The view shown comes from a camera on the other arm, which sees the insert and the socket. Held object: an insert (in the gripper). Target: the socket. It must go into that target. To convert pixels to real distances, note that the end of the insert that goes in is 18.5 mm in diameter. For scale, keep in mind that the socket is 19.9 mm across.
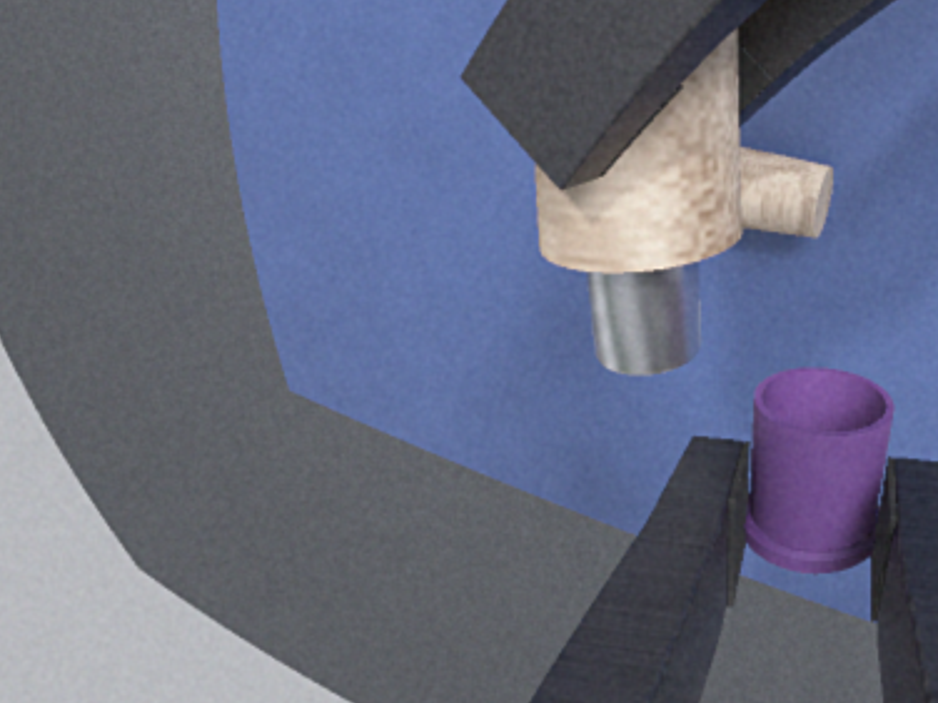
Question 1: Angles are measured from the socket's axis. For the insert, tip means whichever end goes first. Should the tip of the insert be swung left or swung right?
It should be swung left.
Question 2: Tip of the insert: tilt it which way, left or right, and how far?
3° to the left
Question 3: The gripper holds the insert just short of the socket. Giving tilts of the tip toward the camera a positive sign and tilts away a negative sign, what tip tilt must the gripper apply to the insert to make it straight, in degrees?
+3°
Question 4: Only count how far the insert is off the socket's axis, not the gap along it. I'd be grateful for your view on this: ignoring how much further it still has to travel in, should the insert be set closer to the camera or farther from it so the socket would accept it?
closer
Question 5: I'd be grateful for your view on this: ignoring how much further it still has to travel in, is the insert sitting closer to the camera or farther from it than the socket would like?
farther
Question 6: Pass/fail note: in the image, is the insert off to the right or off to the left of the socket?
Off to the left
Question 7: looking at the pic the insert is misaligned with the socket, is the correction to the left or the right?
to the right
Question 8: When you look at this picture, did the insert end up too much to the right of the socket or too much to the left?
left
